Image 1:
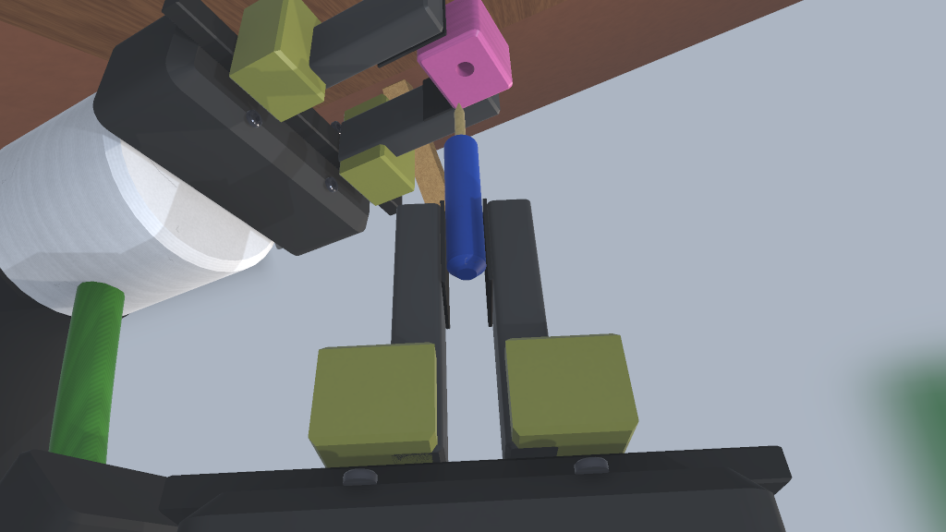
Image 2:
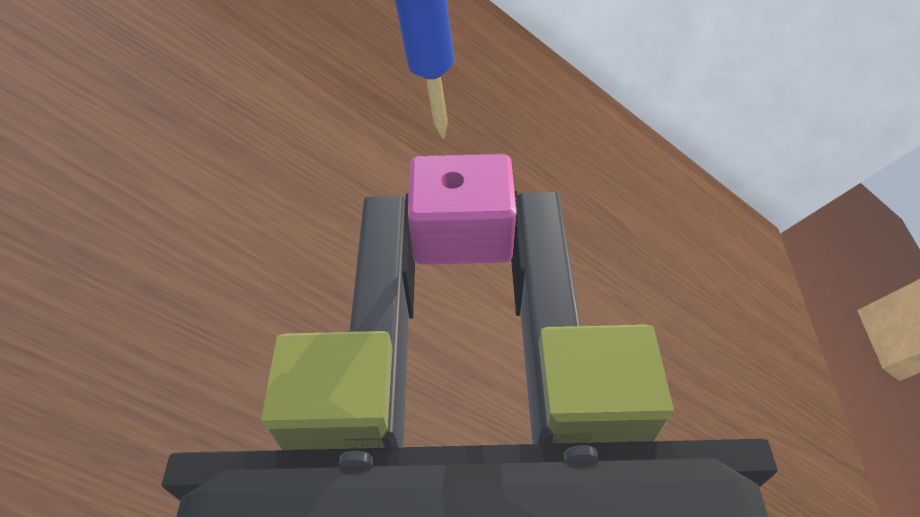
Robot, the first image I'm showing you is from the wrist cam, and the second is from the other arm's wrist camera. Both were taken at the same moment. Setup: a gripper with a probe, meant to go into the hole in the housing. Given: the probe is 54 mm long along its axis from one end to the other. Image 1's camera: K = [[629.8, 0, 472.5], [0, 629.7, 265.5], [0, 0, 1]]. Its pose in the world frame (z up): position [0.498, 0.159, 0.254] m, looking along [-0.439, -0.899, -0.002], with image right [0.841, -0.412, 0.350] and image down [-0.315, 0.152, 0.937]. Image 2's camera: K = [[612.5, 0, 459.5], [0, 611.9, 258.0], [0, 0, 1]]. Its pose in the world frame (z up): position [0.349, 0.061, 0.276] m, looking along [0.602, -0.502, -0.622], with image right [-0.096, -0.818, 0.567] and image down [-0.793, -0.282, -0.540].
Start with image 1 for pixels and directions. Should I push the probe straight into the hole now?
No. Swing the probe's back end 5.7 degrees away from the viewer, pivoting on its tip. Shift the probe 2.0 mm to the right. Then slide it straight in.
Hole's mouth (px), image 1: x=465, y=69
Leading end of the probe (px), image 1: x=458, y=103
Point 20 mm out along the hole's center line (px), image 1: x=468, y=124
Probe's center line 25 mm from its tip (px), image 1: x=462, y=172
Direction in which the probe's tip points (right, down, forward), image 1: [-0.04, -0.79, 0.61]
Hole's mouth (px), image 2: x=452, y=180
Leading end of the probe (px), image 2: x=443, y=138
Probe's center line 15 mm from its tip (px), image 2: x=432, y=70
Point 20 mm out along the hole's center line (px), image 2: x=449, y=103
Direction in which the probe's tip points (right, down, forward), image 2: [0.11, 0.64, 0.76]
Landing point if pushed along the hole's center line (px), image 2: x=446, y=185
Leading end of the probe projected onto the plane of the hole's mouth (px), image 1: x=457, y=68

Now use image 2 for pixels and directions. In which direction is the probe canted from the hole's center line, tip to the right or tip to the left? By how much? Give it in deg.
4.9 degrees right

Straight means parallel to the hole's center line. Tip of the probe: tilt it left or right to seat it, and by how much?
Left by 4.9°
